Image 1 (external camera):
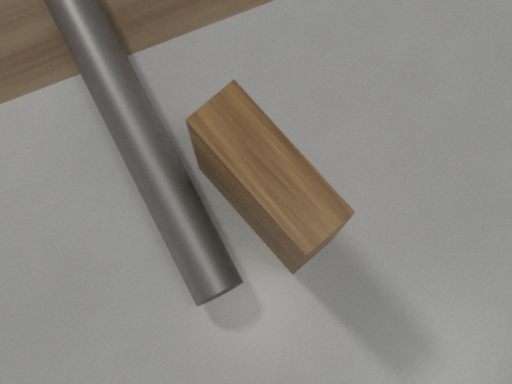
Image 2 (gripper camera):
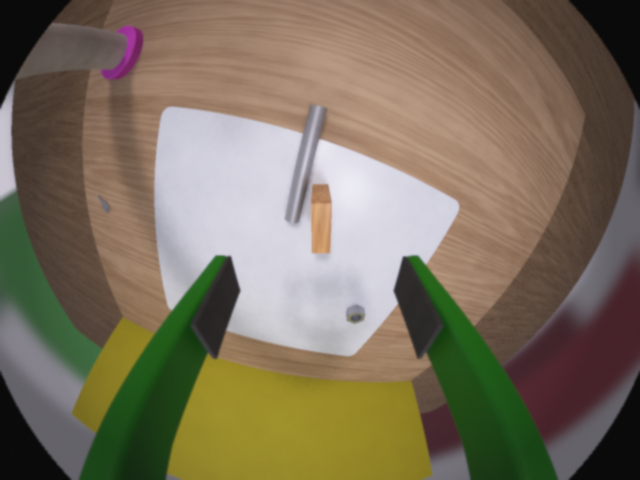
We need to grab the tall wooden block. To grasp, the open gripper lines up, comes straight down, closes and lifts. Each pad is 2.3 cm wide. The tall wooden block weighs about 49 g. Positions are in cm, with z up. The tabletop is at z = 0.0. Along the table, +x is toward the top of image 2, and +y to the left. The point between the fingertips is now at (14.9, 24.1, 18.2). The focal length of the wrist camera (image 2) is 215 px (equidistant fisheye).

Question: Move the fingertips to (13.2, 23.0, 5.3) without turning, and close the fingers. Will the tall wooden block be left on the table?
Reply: No.

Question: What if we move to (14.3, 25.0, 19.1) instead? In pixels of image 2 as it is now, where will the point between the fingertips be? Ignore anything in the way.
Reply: (297, 297)

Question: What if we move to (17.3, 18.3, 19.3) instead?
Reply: (450, 243)

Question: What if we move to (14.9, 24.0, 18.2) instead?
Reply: (318, 275)

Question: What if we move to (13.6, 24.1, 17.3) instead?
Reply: (317, 282)

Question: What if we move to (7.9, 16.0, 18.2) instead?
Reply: (423, 341)

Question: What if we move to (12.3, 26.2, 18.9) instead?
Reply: (277, 319)

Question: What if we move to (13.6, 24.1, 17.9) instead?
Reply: (317, 290)

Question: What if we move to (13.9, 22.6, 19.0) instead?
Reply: (347, 301)
